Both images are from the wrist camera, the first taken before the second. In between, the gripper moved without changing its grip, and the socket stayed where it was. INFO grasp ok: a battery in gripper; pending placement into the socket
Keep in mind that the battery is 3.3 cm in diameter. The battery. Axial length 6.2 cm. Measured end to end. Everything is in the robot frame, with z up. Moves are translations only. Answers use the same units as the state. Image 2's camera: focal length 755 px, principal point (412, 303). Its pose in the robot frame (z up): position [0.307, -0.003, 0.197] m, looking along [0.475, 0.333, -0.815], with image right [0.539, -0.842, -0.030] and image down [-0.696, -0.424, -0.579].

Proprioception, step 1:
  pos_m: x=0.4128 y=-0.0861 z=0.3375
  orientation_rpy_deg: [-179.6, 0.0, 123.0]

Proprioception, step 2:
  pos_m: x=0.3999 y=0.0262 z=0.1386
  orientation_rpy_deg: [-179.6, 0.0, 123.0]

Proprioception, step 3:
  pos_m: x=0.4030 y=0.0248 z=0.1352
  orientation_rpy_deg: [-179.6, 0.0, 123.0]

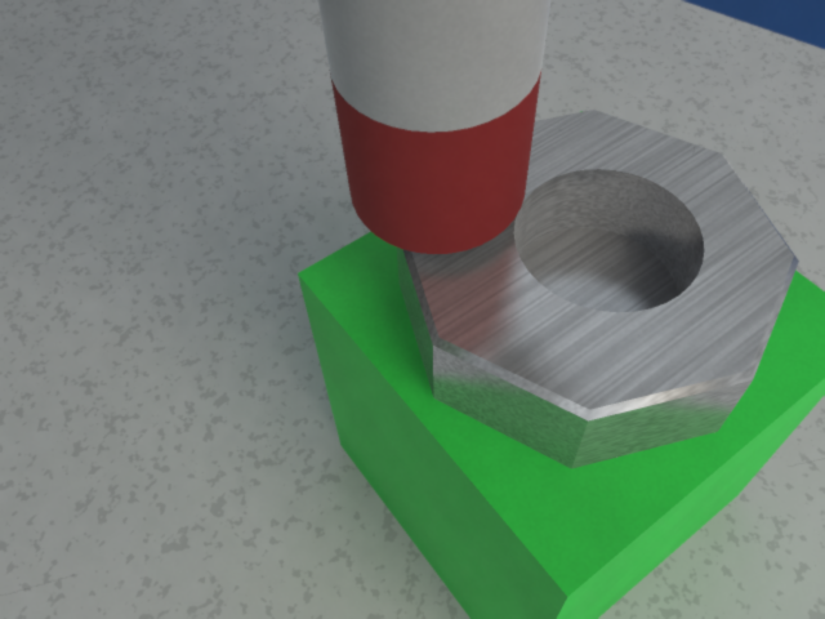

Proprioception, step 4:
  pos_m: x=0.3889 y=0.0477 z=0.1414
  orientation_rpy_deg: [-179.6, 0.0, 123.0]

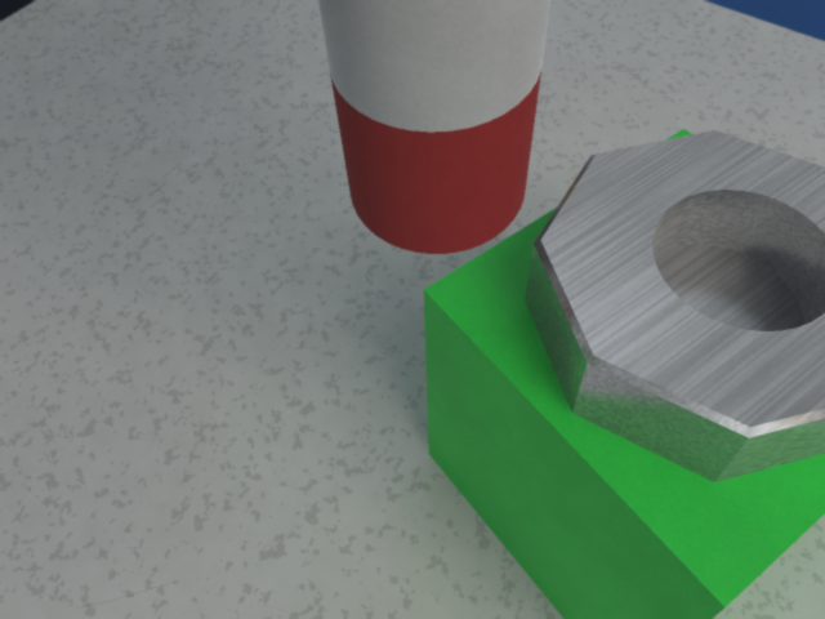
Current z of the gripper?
0.1414
